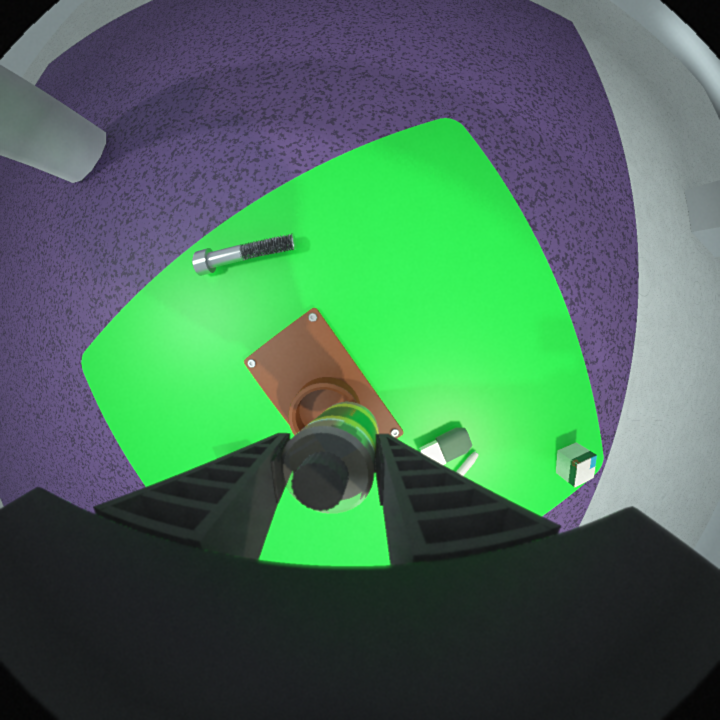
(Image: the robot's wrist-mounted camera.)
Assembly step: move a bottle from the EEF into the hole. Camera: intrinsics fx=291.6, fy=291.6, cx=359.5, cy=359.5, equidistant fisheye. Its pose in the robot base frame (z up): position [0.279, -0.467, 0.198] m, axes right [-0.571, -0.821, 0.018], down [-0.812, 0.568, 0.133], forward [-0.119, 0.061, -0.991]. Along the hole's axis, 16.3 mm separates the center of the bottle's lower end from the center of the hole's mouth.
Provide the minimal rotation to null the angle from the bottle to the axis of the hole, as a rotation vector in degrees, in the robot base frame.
[1, -10, 0]

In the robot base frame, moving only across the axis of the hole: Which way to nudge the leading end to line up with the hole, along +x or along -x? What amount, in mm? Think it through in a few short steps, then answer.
Move right ≈ -15.3 mm, along [-0.71, -0.70, 0.00]
Move farther from the camera ≈ 1.3 mm, along [-0.70, 0.71, 0.00]
x: -15.3 × -0.71 + 1.3 × -0.7 = 10.0 mm
Final answer: +x, 10.0 mm

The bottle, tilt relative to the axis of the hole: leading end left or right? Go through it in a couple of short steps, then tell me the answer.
Leading end at [348, 431]
50 mm back along its center line: [332, 459]
If it were straight, that would be at [345, 474]
The difference has a component of 15.7 px left
At about 2.43 px/mm, that's 15.7 / 2.43 = 6.5 mm
Its rear end leans asin(6.5 / 50) = 7° that way, so its leading end points right
Final answer: Right

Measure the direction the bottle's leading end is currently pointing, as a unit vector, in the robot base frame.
[-0.17, -0.01, -0.99]

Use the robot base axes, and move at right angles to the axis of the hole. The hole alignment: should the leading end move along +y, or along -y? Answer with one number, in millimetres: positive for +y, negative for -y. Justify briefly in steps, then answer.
Move right ≈ -15.3 mm, along [-0.71, -0.70, 0.00]
Move farther from the camera ≈ 1.3 mm, along [-0.70, 0.71, 0.00]
y: -15.3 × -0.7 + 1.3 × 0.71 = 11.6 mm
Final answer: +11.6

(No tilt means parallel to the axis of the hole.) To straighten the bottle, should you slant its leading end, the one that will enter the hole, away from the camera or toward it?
toward

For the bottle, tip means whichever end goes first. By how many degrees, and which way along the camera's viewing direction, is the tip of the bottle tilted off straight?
7° away from the camera

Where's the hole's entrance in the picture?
[324, 419]

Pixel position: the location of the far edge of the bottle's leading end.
[343, 456]

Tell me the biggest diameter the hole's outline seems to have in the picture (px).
60 px

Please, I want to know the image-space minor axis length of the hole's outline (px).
56 px

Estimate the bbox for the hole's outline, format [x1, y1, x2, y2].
[294, 390, 354, 446]

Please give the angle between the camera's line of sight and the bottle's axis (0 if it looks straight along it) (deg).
16 degrees

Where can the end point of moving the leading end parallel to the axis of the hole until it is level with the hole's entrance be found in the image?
[348, 421]
